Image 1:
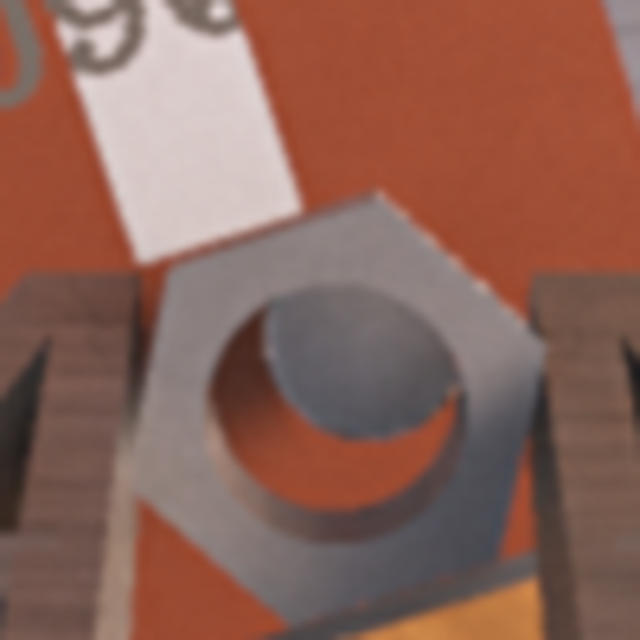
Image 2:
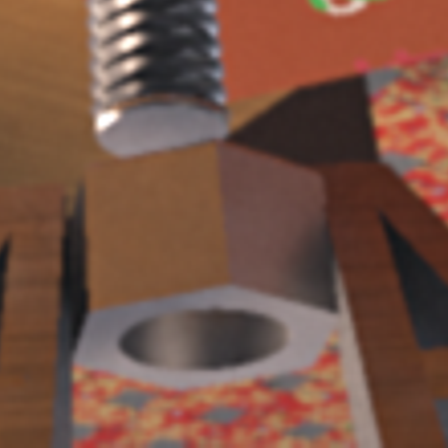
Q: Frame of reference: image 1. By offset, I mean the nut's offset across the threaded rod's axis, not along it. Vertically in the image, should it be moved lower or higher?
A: Higher

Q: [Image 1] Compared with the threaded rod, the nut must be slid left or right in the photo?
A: Right

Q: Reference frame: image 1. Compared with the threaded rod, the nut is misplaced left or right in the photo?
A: Left
